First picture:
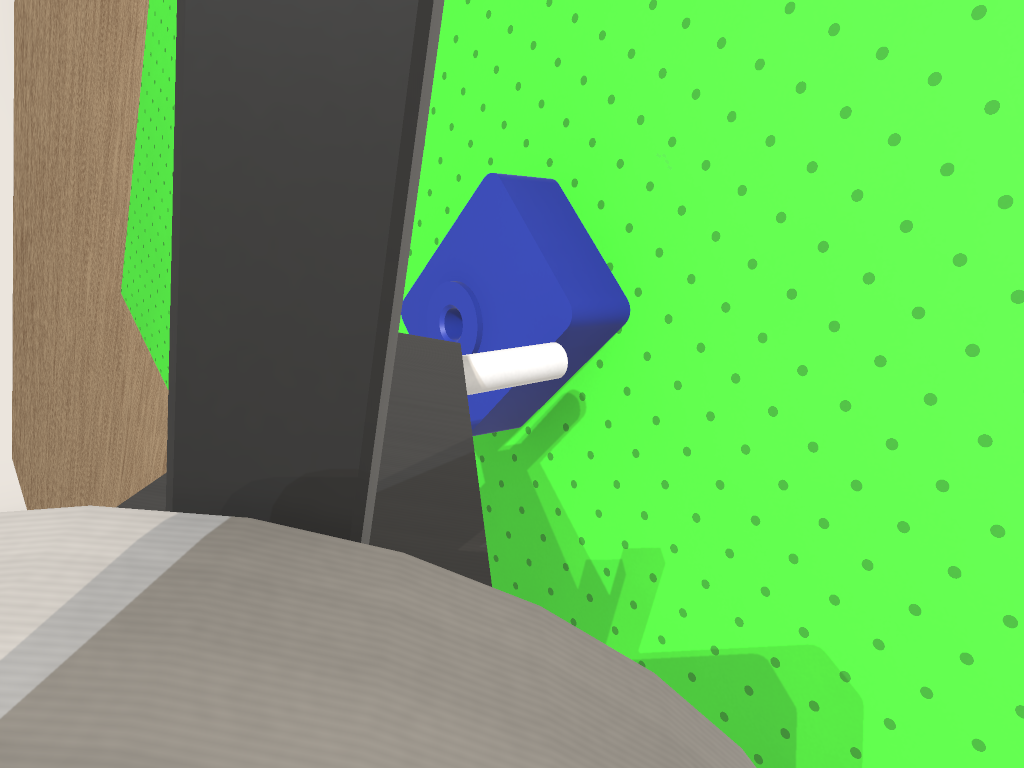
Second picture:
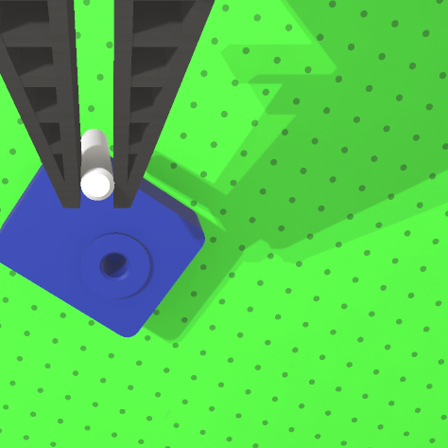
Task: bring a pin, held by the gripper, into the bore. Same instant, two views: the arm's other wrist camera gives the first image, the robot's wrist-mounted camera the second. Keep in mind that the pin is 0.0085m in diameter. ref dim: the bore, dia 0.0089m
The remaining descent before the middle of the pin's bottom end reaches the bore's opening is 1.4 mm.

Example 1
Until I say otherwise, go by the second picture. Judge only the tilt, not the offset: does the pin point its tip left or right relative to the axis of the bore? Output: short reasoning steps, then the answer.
Tip at [94, 141]
50 mm back along its center line: [97, 180]
If it were straight, that would be at [89, 181]
The difference has a component of 8.0 px right
At about 3.9 px/mm, that's 8.0 / 3.9 = 2.1 mm
Its tail end leans asin(2.1 / 50) = 2° that way, so its tip points left
=> Left
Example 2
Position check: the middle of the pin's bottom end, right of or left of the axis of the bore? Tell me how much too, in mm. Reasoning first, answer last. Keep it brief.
Tip at [94, 141], bore at [115, 266]
Gap along the axis ≈ 1.4 mm
Pushed straight in, it lands at [94, 140]
Its miss has a component of 25.0 px left
Scale that way ≈ 3.0 px/mm
Offset = 25.0 / 3.0 = 8.3 mm
=> Left, 8.3 mm
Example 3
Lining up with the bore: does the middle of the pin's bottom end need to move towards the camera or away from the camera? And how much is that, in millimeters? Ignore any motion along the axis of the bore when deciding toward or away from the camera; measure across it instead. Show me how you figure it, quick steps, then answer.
The second picture: tip at [94, 141], bore at [115, 266]
The first picture: tip at [558, 359], bore at [450, 324]
Let g be the gap along the axis, d the offset away from the second picture's camera, and s the offset to the right in the second picture
s ≈ -8.3 mm
In the second picture it looks -40.3 mm out along the axis: 0.37 g + 0.93 d + 0.04 s = -40.3
In the first picture it looks -24.6 mm out along the axis: 0.81 g + 0.54 d + 0.24 s = -24.6
Solving: g = 1.0 mm, d = -43.4 mm
=> Away, 43.4 mm
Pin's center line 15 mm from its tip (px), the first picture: [510, 367]
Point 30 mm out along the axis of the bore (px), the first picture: [354, 330]
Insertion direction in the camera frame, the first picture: [0.76, -0.11, 0.64]
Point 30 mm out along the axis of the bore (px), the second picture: [115, 303]
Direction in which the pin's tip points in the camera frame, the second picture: [-0.04, -0.30, 0.95]
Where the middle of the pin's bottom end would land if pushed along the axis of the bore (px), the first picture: [563, 359]
